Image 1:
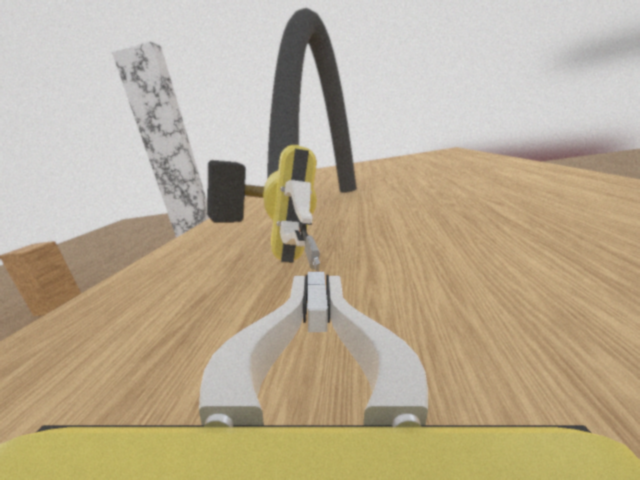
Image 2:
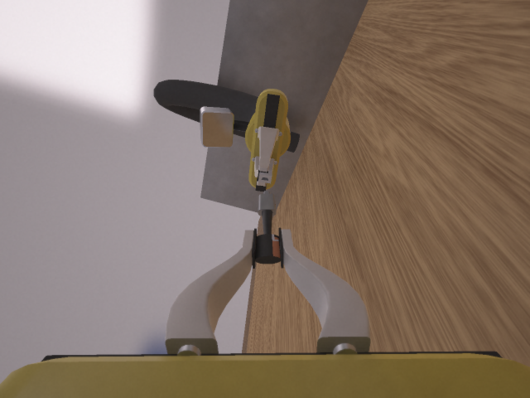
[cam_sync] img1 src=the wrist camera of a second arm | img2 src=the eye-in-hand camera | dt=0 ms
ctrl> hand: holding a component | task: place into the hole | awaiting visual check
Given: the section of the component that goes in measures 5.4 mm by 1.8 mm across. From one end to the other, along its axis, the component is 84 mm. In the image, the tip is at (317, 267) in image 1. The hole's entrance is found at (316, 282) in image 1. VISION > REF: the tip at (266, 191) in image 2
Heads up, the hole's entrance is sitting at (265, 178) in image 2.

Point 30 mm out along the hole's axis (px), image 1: (315, 255)
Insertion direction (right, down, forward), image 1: [0.03, 0.35, -0.94]
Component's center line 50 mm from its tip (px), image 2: (267, 223)
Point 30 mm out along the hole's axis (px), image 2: (263, 196)
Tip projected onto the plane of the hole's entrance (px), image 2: (267, 180)
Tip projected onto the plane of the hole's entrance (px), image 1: (318, 286)
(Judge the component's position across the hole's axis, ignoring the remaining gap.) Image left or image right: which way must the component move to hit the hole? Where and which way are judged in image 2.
Image left
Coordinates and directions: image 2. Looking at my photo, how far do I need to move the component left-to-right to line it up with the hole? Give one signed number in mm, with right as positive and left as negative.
-2.4 mm
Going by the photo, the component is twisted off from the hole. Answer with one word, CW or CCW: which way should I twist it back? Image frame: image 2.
CW
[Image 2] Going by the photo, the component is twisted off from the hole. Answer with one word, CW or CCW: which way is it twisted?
CCW
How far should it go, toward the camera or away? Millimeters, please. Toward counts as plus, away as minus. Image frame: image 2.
+1.3 mm
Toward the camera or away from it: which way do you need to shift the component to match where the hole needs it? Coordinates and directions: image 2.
Toward
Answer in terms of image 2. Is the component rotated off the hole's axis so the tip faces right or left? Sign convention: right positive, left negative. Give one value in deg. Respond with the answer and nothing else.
-2
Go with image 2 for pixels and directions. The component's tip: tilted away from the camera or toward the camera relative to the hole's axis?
Away
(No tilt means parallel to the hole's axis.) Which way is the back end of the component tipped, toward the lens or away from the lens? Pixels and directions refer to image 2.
Toward the lens
